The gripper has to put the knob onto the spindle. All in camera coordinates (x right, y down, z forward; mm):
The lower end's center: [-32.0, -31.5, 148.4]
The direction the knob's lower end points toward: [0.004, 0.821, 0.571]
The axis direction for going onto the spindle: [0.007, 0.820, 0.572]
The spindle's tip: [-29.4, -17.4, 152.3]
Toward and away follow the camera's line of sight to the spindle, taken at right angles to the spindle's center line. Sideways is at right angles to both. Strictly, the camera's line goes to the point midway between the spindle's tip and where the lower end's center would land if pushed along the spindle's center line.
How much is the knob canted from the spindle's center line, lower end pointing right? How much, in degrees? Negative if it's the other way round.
-0.2

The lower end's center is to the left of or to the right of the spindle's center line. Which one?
Left

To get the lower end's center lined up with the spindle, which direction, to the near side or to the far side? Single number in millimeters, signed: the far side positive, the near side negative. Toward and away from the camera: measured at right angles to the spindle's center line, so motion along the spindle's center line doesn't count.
-5.3
